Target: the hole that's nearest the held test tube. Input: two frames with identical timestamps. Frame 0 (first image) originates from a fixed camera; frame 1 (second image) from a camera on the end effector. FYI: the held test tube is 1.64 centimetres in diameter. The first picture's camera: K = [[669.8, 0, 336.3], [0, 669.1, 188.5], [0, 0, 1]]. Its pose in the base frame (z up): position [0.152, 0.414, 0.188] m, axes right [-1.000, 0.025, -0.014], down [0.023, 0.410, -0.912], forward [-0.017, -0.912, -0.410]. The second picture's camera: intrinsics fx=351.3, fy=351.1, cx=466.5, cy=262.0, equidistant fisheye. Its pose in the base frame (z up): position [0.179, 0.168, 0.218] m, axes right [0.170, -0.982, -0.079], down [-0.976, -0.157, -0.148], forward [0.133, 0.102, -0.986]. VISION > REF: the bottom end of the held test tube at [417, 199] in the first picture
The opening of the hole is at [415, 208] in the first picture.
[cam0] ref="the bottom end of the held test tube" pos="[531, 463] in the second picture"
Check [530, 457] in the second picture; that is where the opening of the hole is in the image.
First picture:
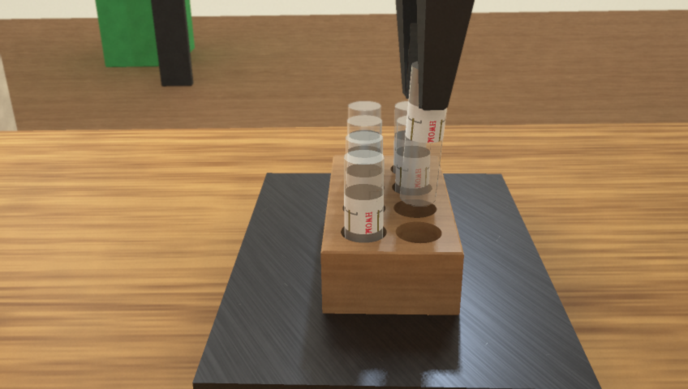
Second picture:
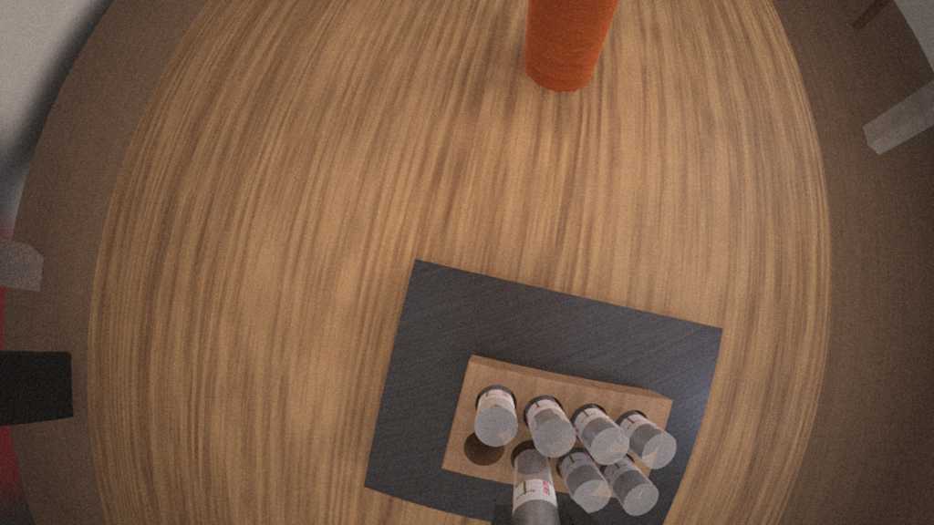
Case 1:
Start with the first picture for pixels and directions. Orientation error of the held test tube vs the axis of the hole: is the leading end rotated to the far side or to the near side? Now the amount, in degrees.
Far side, 2°

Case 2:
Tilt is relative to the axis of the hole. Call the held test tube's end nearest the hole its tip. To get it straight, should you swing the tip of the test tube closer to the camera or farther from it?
closer

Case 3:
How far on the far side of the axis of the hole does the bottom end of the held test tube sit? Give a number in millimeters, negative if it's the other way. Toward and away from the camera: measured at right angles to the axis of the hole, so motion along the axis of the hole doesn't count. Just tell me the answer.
0.4

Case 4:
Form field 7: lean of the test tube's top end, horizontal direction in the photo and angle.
Right, 3°

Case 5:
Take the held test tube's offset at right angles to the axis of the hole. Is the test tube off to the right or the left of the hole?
It's off to the right.

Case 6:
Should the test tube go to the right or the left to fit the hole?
It should go to the left.
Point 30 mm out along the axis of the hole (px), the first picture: [417, 146]
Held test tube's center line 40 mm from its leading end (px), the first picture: [426, 116]
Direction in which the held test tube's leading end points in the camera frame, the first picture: [-0.04, 0.89, 0.45]
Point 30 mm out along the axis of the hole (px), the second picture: [537, 484]
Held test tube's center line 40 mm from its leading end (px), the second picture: [535, 507]
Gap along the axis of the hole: 4.5 mm
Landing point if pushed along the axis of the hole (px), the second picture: [530, 459]
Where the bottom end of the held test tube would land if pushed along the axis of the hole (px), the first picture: [417, 207]
